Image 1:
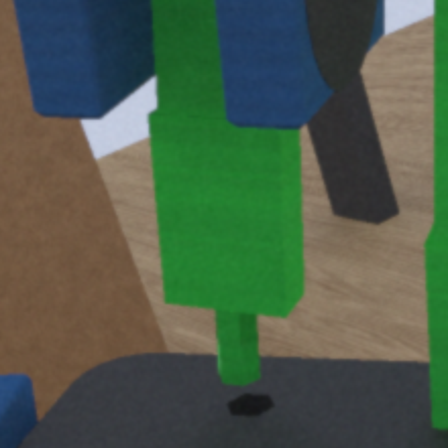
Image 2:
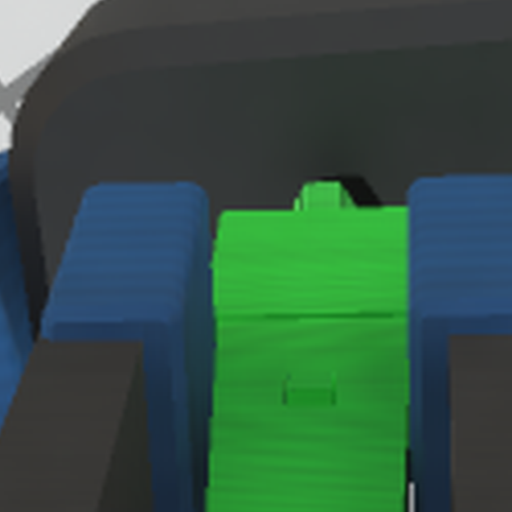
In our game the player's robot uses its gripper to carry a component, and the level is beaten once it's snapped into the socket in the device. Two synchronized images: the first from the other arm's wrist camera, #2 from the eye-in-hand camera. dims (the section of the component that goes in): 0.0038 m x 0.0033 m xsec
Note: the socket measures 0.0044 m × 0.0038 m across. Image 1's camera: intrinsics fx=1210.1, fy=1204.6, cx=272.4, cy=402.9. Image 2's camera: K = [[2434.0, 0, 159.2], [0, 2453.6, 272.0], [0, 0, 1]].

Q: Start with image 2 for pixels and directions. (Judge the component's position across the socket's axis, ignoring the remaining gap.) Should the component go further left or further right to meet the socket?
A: right
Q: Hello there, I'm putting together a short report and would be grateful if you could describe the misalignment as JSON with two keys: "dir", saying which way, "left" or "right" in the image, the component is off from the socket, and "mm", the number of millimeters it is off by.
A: {"dir": "left", "mm": 1.1}
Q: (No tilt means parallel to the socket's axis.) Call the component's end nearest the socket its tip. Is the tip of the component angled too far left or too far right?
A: Too far left
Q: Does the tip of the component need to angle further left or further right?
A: Further right
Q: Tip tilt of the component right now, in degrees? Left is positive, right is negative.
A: +4°
